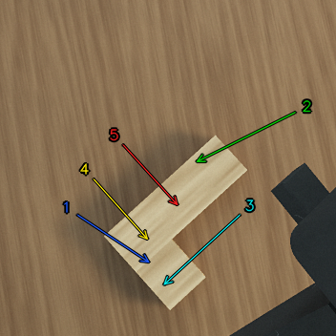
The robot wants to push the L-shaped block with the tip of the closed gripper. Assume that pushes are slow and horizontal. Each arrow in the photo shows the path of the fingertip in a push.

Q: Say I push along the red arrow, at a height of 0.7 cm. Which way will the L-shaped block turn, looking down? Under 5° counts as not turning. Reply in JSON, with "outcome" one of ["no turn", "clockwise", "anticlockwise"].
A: {"outcome": "clockwise"}
